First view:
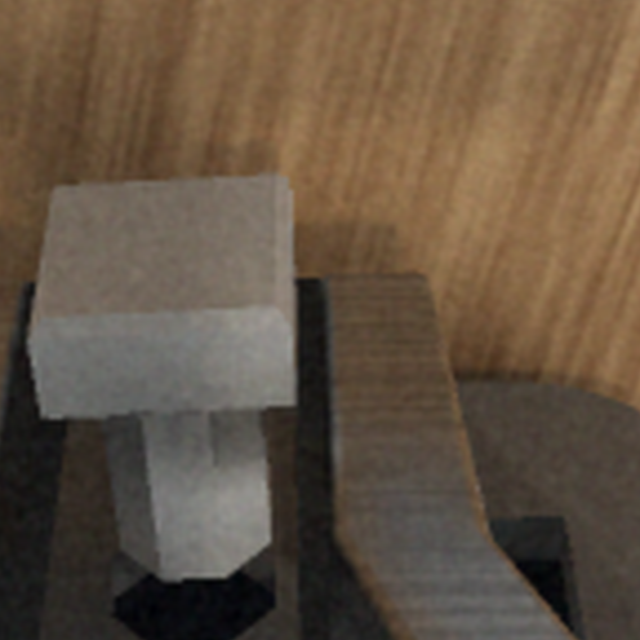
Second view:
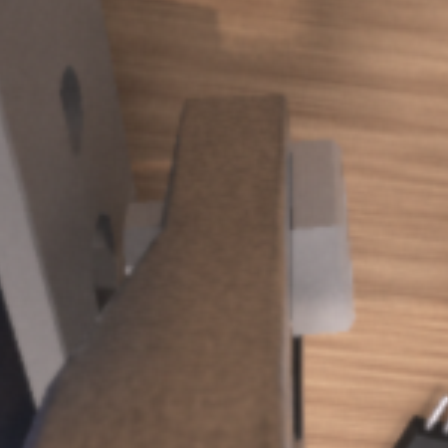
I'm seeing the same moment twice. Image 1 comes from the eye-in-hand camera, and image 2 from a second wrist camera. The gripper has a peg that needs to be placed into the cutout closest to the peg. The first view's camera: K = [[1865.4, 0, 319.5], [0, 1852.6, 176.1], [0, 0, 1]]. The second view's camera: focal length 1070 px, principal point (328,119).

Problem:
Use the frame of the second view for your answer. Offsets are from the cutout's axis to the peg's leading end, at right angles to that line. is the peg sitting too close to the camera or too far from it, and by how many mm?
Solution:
too far from the camera, 2.5 mm
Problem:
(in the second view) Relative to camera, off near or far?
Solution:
Far
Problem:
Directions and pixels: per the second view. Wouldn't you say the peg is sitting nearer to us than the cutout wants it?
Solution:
No
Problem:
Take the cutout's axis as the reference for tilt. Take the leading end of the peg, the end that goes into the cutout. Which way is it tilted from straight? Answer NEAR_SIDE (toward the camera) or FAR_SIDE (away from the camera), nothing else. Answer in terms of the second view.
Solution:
FAR_SIDE
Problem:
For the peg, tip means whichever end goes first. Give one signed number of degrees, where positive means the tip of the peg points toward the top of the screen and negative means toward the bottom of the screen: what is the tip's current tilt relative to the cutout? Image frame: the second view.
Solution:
-2
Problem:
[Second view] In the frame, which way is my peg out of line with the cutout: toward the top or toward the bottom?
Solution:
top
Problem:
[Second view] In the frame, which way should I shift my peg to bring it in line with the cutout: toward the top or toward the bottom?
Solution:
bottom
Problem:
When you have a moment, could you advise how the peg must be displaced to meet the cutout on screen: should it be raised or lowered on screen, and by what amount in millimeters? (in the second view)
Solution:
Lowered, 1.7 mm
